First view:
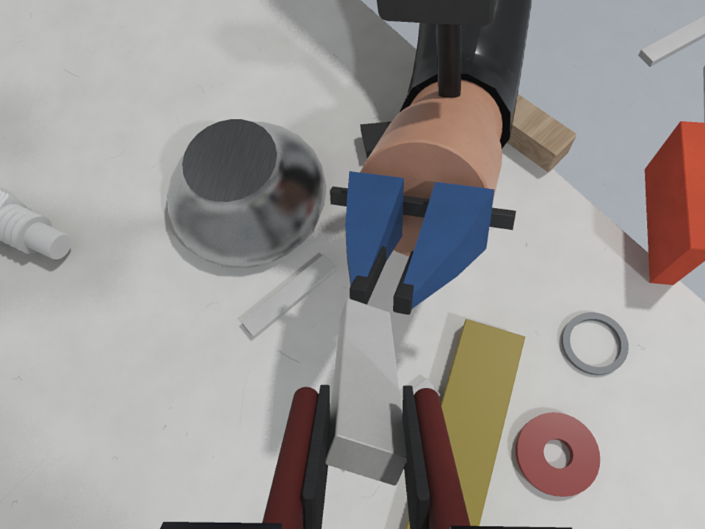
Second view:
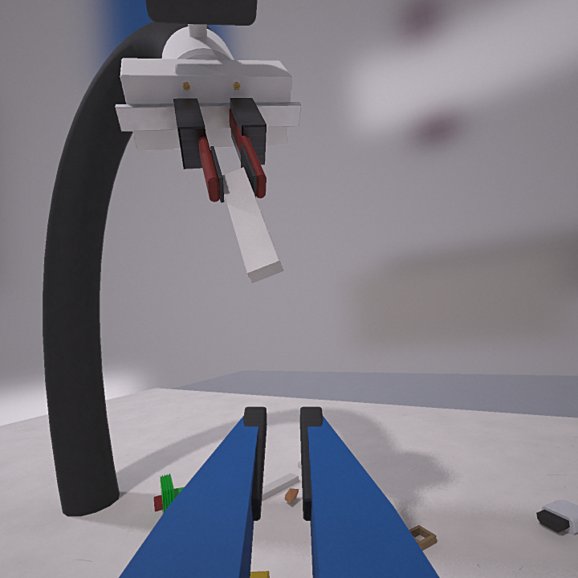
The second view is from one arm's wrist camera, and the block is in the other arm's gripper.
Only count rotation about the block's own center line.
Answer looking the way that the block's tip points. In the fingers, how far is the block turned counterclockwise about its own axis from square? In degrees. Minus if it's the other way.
-20

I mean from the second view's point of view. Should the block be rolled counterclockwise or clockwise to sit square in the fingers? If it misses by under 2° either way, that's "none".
Clockwise

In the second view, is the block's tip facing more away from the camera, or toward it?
Toward
